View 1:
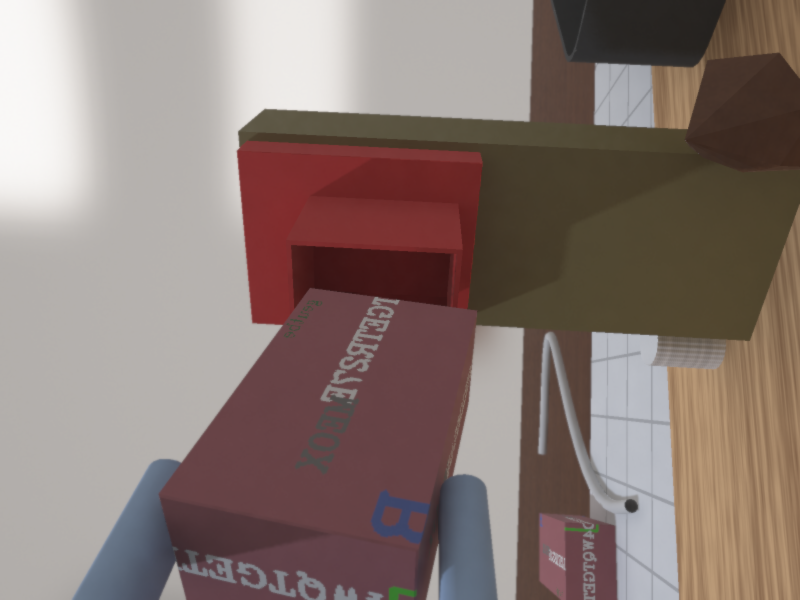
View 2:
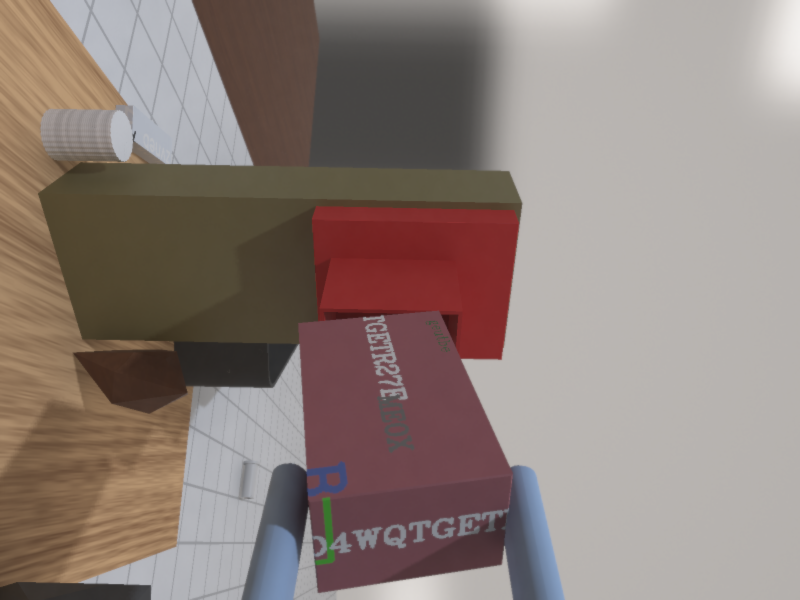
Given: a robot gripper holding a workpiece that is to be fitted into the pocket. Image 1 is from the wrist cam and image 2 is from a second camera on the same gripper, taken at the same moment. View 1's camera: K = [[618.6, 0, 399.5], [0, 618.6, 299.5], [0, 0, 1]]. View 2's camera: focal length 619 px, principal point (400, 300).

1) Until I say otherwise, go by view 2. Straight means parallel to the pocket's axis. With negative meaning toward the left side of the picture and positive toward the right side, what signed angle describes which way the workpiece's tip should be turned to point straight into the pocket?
+10°
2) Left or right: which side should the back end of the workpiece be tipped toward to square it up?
Left
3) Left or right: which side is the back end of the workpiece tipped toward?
Right
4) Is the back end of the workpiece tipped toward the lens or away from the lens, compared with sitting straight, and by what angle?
Toward the lens, 3°
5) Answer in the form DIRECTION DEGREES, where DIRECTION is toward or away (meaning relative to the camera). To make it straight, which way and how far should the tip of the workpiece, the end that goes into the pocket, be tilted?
toward 3
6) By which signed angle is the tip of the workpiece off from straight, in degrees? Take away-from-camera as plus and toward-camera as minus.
+3°
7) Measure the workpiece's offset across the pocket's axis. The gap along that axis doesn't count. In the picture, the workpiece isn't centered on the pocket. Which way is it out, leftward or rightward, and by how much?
Leftward, 6.2 mm
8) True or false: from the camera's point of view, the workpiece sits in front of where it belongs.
True
